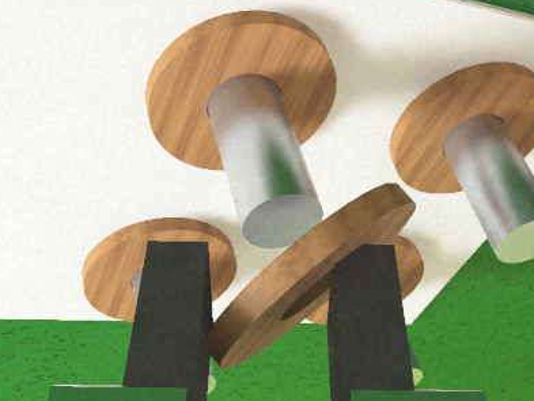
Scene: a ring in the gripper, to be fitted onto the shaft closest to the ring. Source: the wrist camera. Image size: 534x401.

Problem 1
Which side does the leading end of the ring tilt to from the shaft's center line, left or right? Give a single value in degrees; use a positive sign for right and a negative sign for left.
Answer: -22

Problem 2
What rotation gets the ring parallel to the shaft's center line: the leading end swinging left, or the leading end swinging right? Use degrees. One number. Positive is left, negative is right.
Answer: -22

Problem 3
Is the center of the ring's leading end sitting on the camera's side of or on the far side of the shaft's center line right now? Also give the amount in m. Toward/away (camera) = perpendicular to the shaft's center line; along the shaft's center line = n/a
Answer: Camera's side, 0.0148 m

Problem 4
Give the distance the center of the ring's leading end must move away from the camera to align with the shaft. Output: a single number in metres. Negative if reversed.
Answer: +0.0148

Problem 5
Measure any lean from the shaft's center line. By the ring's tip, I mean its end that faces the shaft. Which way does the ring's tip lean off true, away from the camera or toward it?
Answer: Toward

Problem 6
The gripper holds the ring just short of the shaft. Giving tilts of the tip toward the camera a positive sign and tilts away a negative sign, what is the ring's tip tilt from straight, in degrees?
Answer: +23°

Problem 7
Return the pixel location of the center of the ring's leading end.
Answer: [302, 267]

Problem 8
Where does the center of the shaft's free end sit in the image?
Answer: [283, 222]

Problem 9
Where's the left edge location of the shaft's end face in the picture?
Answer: [243, 235]

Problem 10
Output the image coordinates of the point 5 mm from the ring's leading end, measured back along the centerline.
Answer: [318, 286]

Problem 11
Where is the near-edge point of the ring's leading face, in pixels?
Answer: [312, 228]

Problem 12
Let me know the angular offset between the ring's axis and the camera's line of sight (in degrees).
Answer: 80°

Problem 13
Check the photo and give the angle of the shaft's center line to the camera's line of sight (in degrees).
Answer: 53°

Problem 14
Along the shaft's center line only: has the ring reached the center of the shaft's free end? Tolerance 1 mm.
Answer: No

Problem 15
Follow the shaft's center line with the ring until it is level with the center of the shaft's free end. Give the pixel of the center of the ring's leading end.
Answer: [274, 182]

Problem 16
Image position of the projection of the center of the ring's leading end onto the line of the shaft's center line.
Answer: [309, 304]
